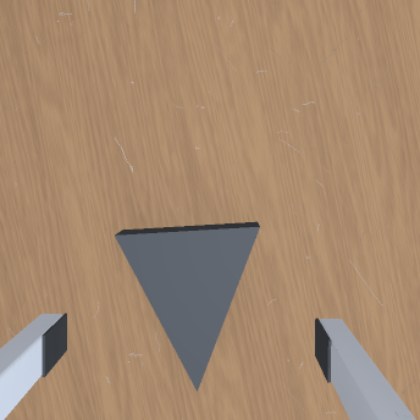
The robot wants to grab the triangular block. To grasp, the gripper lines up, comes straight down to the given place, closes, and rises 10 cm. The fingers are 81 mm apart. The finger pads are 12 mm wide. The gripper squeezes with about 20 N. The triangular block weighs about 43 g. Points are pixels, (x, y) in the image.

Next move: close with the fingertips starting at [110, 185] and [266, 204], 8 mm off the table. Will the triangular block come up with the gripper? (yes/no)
no
